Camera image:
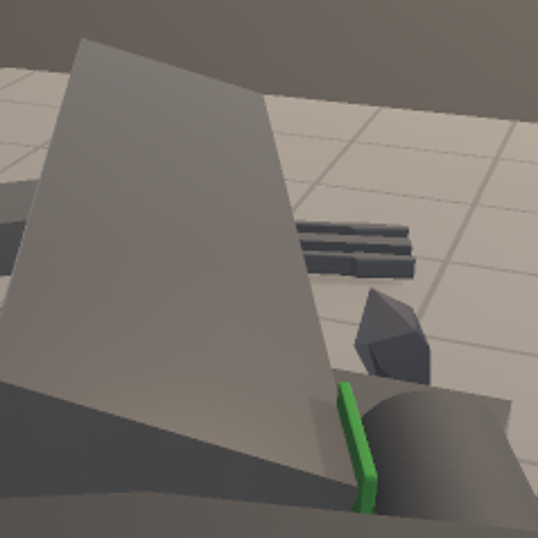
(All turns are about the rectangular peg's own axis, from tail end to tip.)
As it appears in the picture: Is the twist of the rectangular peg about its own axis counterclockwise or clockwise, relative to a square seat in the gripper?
clockwise
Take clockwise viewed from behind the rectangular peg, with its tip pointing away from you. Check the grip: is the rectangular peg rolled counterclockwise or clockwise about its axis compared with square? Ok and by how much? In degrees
clockwise, 17 deg
